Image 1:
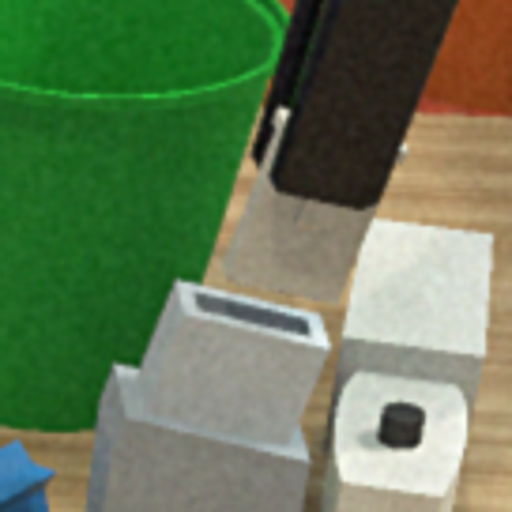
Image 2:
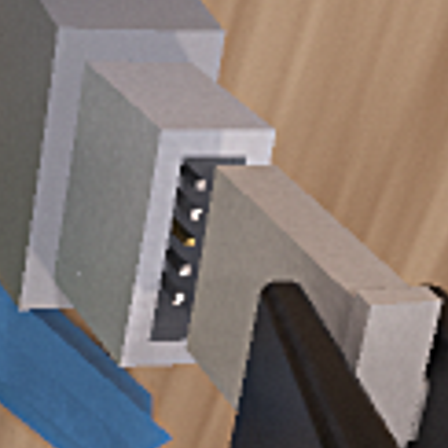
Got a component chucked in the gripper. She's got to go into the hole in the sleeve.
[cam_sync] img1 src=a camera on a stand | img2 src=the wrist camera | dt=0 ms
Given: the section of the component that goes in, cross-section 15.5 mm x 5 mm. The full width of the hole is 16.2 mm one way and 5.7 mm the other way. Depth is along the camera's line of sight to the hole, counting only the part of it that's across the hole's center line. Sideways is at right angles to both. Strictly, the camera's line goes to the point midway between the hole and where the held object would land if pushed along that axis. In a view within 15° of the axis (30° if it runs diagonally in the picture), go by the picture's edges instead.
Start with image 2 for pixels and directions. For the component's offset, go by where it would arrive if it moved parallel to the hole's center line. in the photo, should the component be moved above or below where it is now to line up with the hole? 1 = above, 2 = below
2
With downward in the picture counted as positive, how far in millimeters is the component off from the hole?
-1.4 mm
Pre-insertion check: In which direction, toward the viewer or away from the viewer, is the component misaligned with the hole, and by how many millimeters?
Toward the viewer, 1.2 mm
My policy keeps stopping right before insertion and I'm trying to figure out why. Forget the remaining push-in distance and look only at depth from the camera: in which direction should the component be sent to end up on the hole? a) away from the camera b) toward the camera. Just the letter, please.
a
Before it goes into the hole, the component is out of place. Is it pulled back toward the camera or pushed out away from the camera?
Pulled back
